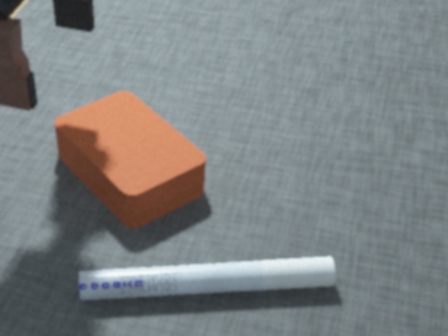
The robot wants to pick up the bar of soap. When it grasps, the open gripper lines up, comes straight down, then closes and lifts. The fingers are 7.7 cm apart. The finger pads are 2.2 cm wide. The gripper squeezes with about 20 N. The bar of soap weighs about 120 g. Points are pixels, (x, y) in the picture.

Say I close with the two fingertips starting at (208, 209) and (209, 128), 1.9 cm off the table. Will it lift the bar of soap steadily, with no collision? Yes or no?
No
